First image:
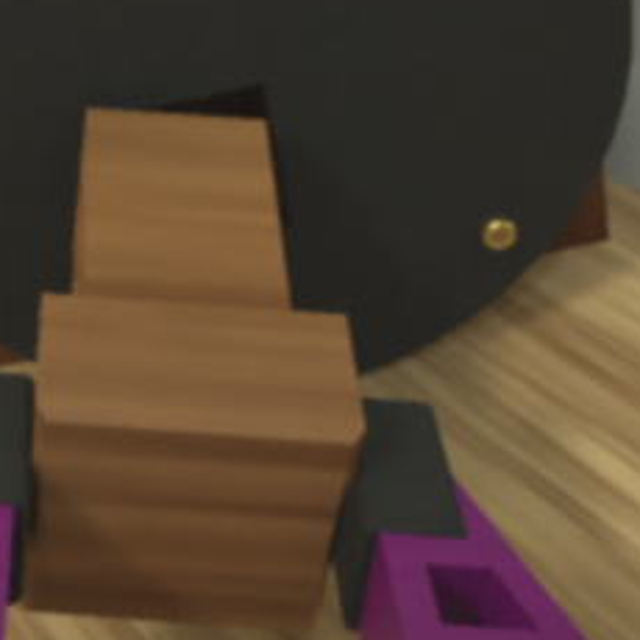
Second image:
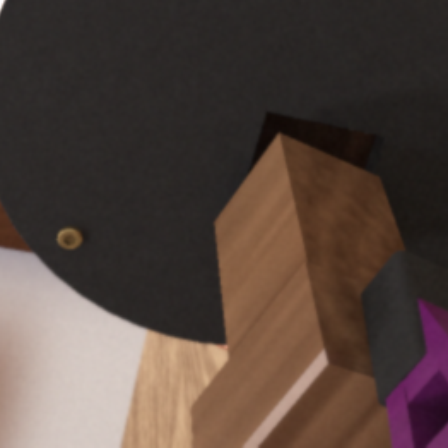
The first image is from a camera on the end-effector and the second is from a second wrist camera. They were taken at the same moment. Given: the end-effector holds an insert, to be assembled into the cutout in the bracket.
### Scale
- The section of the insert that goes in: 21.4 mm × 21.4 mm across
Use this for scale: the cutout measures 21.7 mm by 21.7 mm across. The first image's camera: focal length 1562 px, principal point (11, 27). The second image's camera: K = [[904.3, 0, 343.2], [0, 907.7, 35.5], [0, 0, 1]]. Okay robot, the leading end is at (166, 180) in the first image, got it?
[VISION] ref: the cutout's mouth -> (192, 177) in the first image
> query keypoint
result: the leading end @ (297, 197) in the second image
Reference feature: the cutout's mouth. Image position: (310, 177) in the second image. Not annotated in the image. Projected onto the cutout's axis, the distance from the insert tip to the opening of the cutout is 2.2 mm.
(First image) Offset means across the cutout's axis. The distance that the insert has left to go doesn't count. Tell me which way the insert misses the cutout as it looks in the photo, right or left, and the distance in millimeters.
Left, 3.3 millimeters
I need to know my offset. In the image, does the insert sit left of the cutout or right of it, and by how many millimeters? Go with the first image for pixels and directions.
Left of it, 3.3 mm
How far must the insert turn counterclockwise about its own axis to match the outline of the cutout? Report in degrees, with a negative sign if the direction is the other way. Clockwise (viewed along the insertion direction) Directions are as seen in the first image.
16
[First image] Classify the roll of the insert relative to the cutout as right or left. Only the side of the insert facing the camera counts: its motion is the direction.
right
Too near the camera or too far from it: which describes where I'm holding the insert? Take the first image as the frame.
Too near the camera.
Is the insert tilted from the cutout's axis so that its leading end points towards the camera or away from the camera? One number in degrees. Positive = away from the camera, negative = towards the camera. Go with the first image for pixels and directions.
-6
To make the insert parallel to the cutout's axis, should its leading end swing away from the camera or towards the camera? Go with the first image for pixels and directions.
away
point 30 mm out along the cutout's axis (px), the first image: (227, 323)
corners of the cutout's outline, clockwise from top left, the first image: (90, 123), (263, 85), (291, 229), (125, 264)
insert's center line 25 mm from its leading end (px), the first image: (173, 324)
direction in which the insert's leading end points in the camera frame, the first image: [0.05, -0.56, 0.83]
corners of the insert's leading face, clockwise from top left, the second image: (279, 134), (375, 176), (313, 255), (218, 219)
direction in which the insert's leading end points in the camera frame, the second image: [-0.19, -0.49, 0.85]
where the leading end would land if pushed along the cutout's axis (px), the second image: (296, 191)
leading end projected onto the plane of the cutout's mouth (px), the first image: (164, 171)
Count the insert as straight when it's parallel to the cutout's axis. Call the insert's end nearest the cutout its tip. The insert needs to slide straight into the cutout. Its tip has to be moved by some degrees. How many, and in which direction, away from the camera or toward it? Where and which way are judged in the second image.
8 degrees, away from the camera.
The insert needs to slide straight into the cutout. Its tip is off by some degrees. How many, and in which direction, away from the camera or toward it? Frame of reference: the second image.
8 degrees, toward the camera.
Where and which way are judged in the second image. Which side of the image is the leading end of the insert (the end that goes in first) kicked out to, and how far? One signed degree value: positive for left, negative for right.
3°
